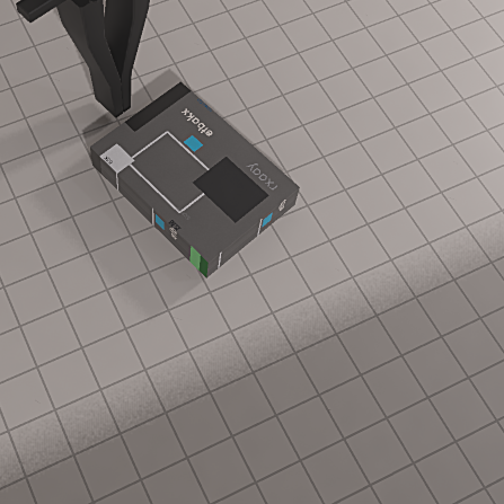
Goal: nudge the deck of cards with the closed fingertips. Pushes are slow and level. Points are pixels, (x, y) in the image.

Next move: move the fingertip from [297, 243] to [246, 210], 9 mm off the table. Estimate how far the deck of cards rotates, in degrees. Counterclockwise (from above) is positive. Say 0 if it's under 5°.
0

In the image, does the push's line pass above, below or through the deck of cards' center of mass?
Through it
